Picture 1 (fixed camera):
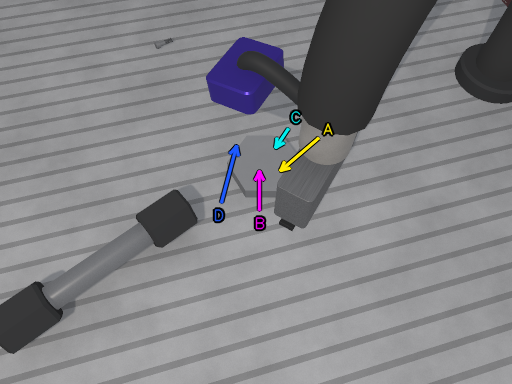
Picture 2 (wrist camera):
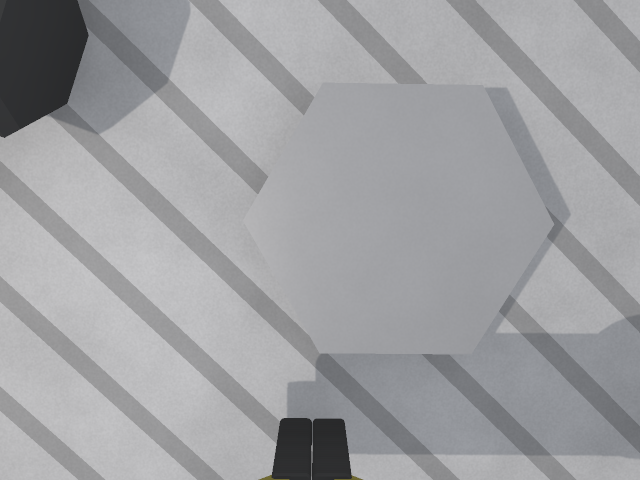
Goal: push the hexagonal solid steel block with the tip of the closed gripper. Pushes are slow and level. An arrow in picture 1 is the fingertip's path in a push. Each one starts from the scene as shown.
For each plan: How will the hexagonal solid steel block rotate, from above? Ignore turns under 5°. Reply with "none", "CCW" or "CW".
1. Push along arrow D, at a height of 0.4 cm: CW
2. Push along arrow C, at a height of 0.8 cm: none
